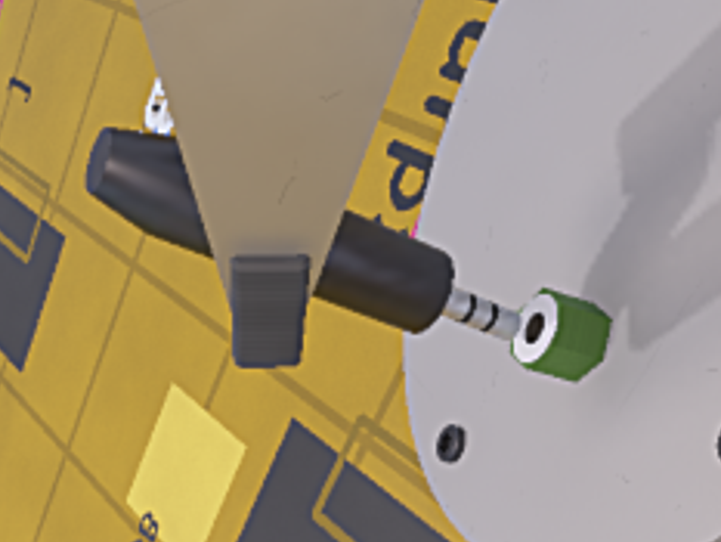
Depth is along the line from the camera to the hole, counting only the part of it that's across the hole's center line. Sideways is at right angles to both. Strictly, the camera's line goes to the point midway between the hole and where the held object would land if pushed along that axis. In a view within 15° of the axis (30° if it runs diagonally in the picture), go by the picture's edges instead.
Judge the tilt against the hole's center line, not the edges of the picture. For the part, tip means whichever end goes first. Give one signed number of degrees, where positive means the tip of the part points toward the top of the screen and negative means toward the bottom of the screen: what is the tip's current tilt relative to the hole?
-4

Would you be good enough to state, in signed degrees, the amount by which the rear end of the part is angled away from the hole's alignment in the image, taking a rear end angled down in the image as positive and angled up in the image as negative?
-4°

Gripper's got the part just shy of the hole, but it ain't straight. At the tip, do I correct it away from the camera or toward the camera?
Toward

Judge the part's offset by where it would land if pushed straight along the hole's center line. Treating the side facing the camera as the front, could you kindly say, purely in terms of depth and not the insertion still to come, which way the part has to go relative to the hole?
Toward the front

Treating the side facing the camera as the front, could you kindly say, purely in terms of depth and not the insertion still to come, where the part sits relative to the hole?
Behind it

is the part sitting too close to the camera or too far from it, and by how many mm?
too far from the camera, 2 mm
